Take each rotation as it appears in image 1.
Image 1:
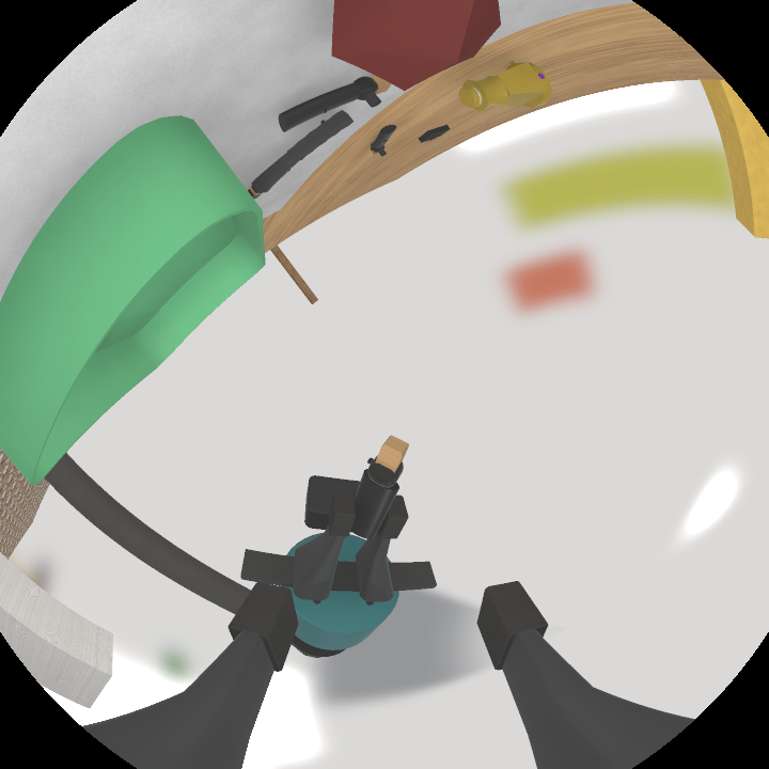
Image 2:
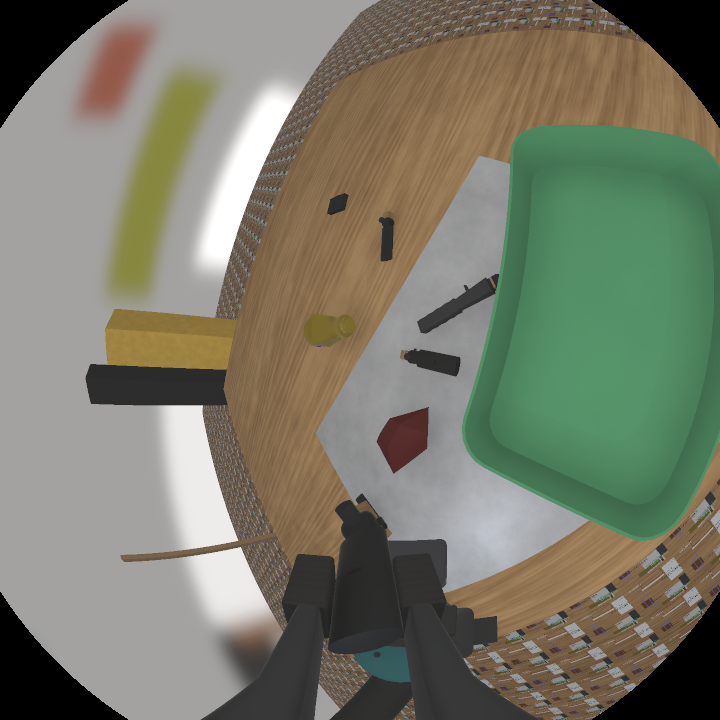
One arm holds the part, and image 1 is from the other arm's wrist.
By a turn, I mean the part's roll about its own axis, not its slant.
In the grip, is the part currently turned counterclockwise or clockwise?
clockwise
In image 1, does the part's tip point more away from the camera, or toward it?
toward
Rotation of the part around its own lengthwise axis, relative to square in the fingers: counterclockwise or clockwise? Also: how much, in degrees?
clockwise, 32°
